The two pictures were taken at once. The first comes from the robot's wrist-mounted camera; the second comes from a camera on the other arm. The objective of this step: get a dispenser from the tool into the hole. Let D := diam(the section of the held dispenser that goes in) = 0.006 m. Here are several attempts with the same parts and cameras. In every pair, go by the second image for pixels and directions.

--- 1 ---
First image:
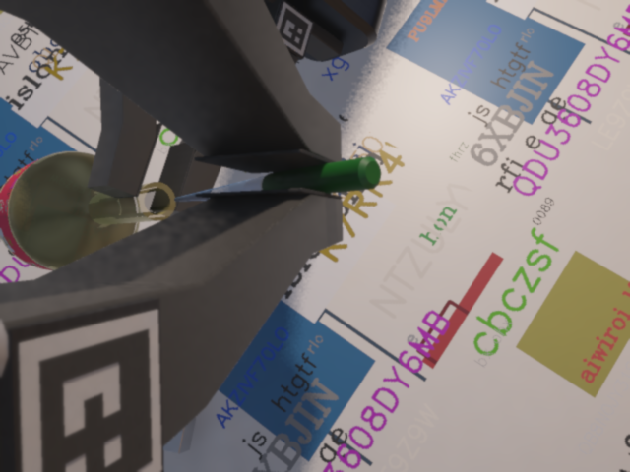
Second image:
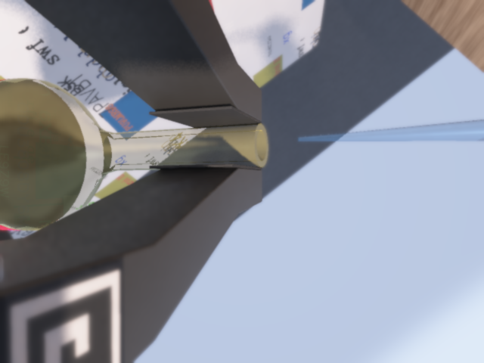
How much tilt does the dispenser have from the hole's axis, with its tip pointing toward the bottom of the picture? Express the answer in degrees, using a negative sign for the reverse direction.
0

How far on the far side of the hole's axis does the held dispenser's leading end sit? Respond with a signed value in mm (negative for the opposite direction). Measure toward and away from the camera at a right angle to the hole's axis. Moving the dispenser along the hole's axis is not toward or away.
0

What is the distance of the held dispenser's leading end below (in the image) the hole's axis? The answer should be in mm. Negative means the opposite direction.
-1
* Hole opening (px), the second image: (261, 145)

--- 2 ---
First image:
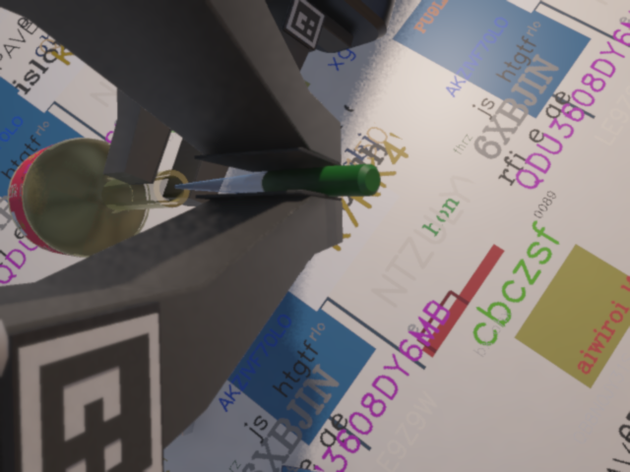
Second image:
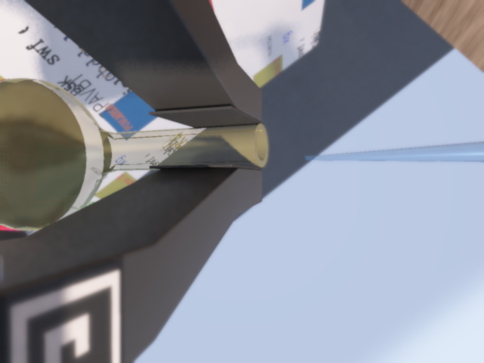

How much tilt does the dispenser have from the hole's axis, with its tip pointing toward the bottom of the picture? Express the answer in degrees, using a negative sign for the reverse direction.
0

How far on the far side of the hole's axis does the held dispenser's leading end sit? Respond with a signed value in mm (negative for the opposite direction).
1

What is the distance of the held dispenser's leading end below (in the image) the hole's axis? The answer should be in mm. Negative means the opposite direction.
4
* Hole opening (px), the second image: (261, 145)

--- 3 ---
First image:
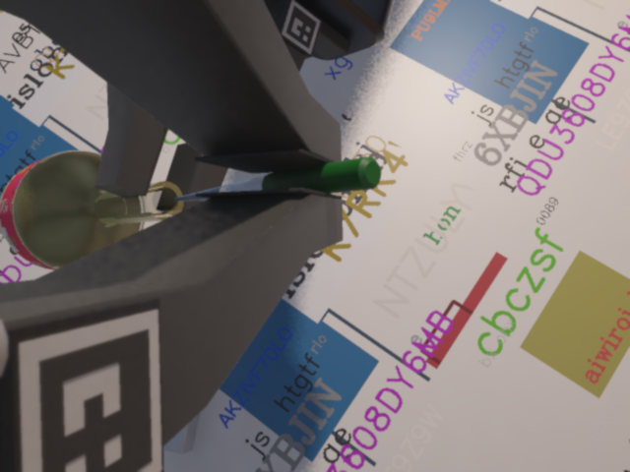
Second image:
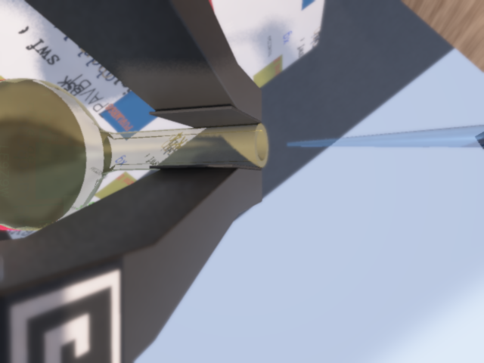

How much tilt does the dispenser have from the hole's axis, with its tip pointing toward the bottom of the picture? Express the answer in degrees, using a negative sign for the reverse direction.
0

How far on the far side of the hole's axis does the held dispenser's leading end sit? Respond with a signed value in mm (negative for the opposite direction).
0

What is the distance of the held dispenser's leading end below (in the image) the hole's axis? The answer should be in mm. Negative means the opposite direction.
0
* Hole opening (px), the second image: (261, 145)

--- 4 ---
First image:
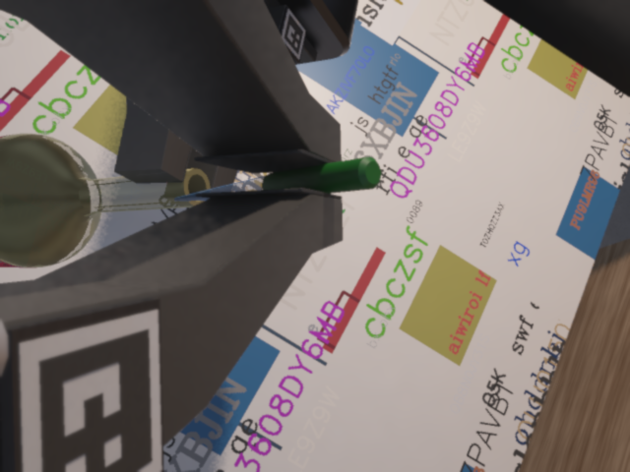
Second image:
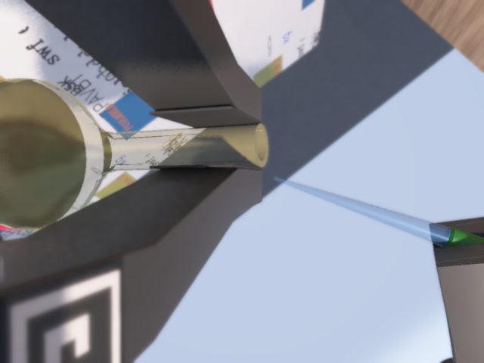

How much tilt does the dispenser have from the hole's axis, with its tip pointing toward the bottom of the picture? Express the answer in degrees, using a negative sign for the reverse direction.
-20

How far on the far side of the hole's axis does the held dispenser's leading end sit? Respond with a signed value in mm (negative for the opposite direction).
8

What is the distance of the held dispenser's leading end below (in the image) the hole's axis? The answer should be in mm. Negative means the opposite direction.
10
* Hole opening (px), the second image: (261, 145)
